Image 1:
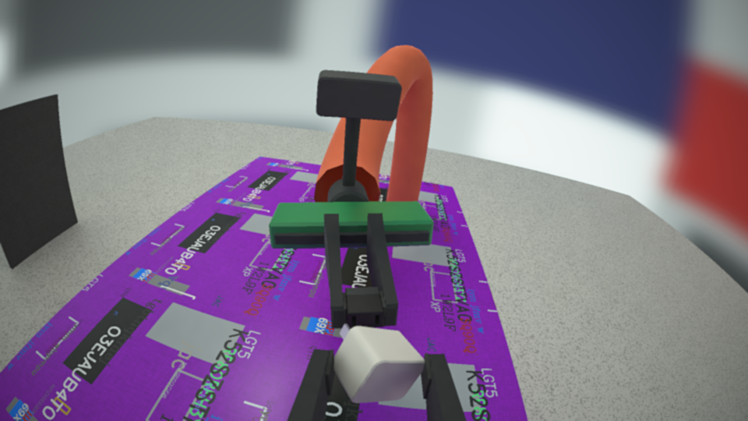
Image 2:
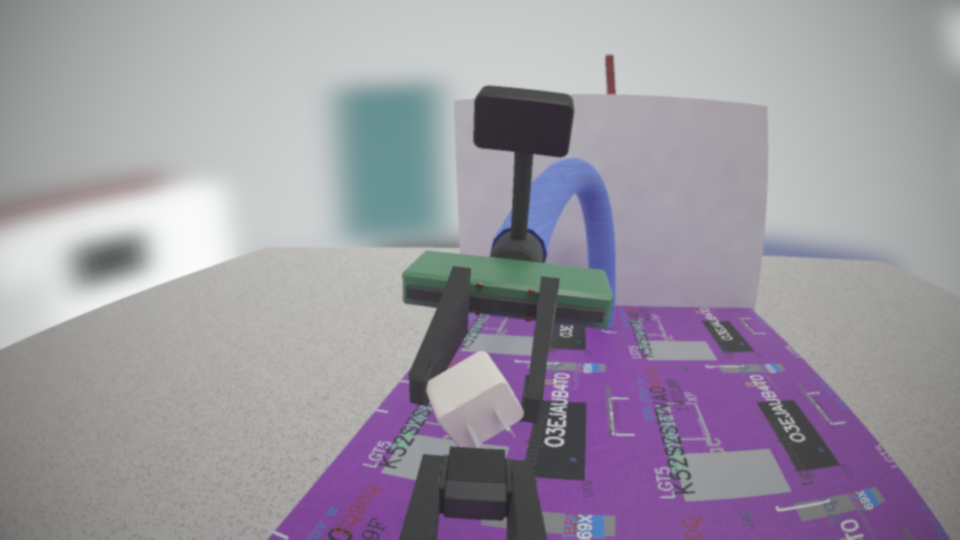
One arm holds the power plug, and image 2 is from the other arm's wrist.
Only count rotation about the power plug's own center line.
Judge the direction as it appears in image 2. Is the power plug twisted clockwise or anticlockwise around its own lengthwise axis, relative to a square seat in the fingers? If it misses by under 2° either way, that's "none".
anticlockwise

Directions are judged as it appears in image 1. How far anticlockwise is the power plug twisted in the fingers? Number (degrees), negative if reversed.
-29

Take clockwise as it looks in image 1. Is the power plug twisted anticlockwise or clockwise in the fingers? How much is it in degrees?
29° clockwise
